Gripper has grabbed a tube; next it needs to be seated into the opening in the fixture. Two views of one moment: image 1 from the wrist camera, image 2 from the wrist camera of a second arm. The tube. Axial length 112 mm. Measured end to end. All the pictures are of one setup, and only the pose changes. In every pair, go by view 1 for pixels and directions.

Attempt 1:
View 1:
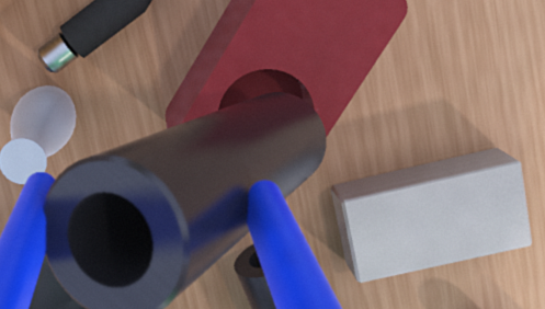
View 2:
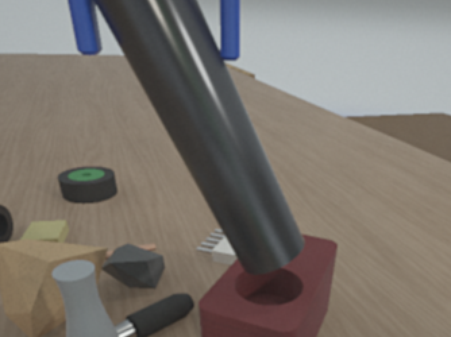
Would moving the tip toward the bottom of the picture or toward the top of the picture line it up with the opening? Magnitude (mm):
Up, 2.6 mm
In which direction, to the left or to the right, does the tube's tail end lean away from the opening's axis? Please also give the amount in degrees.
Left, 26 degrees
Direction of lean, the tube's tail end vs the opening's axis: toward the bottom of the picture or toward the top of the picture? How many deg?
Up, 6 degrees
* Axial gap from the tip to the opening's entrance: 18.3 mm

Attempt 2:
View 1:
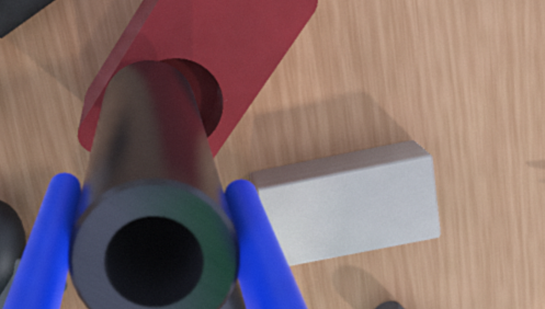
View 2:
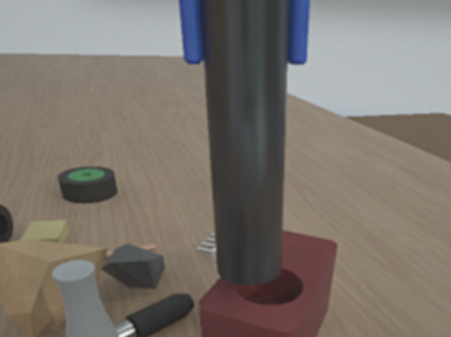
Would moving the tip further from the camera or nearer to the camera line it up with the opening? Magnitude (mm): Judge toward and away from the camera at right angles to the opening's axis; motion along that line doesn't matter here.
Further, 4.0 mm
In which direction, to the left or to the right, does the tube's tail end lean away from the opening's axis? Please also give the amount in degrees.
Left, 1 degree
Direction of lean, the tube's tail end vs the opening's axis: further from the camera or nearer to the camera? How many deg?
Nearer, 3 degrees
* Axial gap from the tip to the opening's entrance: 8.3 mm

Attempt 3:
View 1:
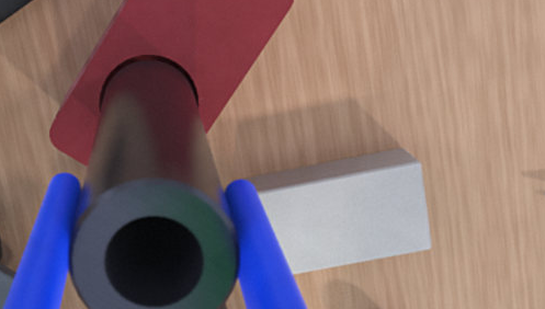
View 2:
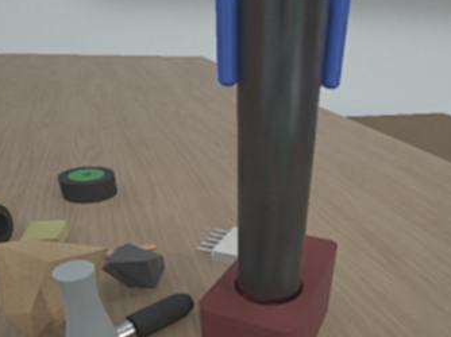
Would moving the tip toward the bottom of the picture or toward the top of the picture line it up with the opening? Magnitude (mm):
0.0 mm
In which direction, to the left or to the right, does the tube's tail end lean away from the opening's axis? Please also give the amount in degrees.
0 degrees
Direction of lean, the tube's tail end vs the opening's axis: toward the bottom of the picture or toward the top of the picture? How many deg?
0 degrees
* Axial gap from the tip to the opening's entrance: 2.3 mm
